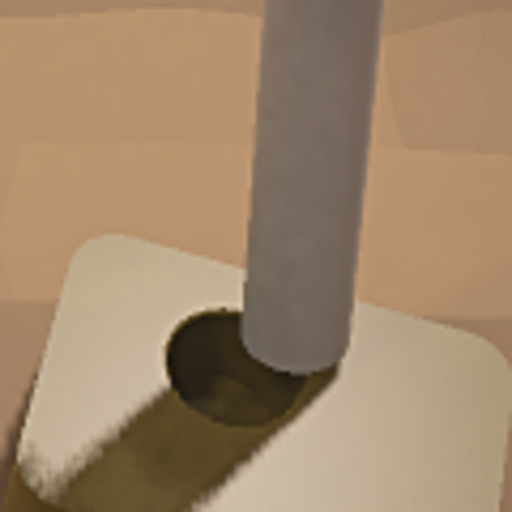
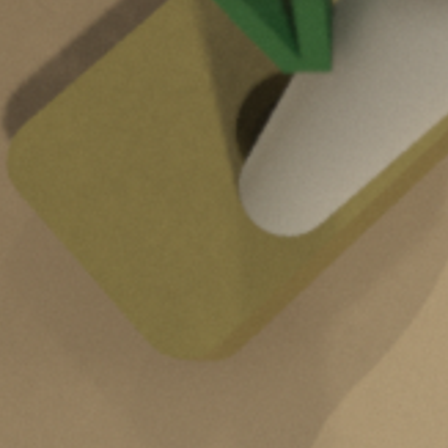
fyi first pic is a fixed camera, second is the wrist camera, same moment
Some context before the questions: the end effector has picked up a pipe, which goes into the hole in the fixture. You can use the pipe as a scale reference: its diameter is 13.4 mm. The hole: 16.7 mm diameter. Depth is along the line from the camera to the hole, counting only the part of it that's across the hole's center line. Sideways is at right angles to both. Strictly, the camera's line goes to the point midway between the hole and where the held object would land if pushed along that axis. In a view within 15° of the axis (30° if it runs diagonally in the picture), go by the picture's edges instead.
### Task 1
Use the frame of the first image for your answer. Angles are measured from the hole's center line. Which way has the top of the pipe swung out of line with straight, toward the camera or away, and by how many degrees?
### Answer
Away from the camera, 7.6°
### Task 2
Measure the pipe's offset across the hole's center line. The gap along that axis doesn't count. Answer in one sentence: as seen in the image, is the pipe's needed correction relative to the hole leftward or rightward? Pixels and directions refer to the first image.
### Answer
Its needed correction is leftward.
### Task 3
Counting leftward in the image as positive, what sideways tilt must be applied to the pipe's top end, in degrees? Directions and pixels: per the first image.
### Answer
-11.7°
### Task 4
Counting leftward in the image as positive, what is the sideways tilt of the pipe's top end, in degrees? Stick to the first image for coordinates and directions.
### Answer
11.7°
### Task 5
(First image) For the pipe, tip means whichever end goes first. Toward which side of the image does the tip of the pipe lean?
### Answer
Right
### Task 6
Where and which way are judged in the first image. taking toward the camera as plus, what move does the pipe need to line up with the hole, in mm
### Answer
+6.8 mm
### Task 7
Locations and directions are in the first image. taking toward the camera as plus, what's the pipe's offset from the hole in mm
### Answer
-6.8 mm
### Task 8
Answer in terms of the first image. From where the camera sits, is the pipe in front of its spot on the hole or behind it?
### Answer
behind
